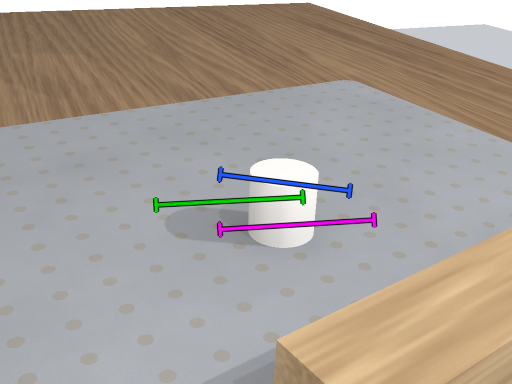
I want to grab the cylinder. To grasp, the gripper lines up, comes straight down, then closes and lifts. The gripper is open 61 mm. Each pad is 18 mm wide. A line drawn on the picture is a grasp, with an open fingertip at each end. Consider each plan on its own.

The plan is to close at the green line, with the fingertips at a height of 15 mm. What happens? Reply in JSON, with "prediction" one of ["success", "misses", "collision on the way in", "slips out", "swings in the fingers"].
{"prediction": "collision on the way in"}

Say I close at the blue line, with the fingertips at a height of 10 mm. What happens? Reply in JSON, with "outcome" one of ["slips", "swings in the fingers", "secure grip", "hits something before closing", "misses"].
{"outcome": "misses"}

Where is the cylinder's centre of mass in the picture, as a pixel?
(282, 201)
